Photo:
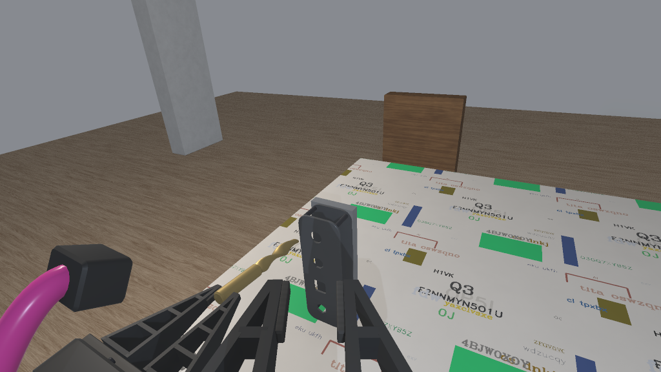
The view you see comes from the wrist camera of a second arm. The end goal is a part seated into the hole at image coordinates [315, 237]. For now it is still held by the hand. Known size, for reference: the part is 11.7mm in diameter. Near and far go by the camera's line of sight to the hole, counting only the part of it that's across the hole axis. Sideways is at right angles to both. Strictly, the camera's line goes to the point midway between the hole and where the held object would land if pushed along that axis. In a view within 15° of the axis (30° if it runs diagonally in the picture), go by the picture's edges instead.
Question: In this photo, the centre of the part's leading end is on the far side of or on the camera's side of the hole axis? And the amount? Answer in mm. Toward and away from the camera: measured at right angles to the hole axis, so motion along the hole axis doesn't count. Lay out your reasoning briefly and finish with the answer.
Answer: Leading end at (294, 241), hole at (315, 237)
Gap along the axis ≈ 13.5 mm
Pushed straight in, it lands at (301, 234)
Its miss has a component of 7.9 px away from the camera
Scale that way ≈ 0.66 px/mm
Offset = 7.9 / 0.66 = 12.0 mm
So: 12.0 mm to the far side
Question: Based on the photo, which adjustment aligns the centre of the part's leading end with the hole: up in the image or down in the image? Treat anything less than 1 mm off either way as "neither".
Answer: down
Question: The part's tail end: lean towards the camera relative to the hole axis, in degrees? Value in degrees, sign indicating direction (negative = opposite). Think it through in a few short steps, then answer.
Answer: If it were straight, the part would be seen about 51° from end-on
It's seen about 47° from end-on
Its tail end leans 51 - 47 = 4° towards the camera, so its leading end points away from the camera
So: +4
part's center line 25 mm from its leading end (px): (278, 253)
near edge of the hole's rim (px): (319, 234)
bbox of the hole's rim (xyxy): [310, 231, 321, 243]
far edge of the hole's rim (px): (312, 240)
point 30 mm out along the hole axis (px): (298, 254)
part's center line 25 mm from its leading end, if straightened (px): (279, 255)
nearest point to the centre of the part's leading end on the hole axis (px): (308, 244)
